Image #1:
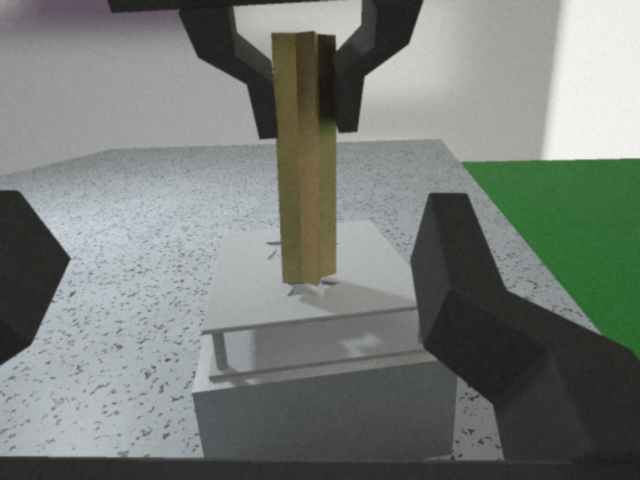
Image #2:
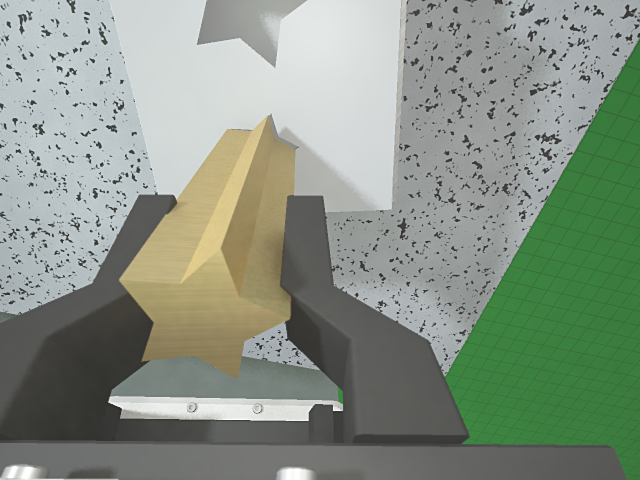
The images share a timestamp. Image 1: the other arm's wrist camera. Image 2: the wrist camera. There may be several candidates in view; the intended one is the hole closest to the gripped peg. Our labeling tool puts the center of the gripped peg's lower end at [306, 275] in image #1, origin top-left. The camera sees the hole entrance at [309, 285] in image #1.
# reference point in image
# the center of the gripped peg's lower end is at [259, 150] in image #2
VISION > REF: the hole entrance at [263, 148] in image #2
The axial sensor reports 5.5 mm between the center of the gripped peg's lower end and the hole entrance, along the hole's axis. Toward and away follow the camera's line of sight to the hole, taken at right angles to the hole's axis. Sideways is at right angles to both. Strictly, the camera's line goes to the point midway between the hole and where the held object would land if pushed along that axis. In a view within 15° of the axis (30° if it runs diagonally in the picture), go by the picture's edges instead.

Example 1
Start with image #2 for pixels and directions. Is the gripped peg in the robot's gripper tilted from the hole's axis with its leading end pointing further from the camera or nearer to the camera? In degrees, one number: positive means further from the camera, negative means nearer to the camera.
1.5
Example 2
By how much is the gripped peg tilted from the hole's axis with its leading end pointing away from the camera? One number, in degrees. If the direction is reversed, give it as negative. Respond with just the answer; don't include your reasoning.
1.5
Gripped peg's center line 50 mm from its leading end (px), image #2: [243, 197]
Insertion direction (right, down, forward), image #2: [-0.01, -0.48, 0.88]
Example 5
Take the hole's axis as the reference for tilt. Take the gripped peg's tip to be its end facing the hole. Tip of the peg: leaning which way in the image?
Left
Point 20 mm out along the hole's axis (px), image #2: [257, 163]
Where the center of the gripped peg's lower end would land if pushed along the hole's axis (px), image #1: [307, 285]
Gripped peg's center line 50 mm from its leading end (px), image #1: [304, 171]
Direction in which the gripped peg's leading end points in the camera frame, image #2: [-0.05, -0.47, 0.88]
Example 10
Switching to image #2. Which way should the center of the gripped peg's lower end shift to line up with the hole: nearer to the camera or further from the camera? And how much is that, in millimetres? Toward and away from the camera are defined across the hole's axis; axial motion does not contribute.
Further, 0.3 mm
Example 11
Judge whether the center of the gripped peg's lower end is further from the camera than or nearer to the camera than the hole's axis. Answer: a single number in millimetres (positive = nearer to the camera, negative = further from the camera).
0.3
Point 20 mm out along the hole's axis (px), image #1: [307, 247]
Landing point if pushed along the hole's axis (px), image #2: [260, 146]
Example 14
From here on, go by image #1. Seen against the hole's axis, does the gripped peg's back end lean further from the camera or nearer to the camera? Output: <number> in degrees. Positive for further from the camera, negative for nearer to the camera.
0.6
